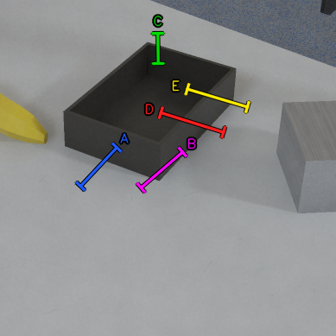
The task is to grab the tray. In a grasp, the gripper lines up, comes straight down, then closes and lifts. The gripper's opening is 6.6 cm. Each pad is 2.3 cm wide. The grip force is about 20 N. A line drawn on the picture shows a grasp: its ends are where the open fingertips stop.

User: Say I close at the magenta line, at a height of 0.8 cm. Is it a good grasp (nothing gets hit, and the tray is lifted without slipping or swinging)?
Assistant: No
